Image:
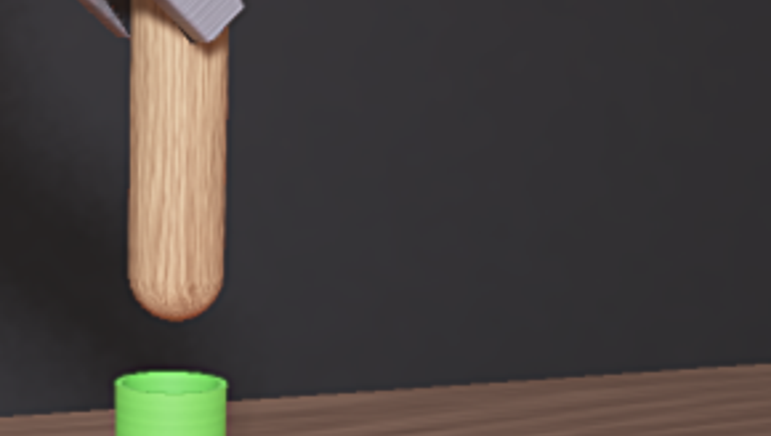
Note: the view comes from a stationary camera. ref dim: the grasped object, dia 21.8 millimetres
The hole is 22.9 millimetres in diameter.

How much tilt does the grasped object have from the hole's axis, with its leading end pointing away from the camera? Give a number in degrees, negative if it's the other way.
0
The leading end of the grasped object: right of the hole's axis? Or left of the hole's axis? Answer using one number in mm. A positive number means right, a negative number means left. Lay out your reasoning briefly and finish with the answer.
Leading end at [175, 318], hole at [171, 382]
Gap along the axis ≈ 16.2 mm
Pushed straight in, it lands at [174, 387]
Its miss has a component of 3.1 px right
Scale that way ≈ 4.28 px/mm
Offset = 3.1 / 4.28 = 0.7 mm
So: +0.7
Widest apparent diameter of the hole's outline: 97 px
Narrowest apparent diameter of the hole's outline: 19 px
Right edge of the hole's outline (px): [219, 383]
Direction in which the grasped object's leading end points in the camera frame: [0.00, 0.98, 0.20]
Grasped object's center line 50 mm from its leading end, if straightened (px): [178, 100]
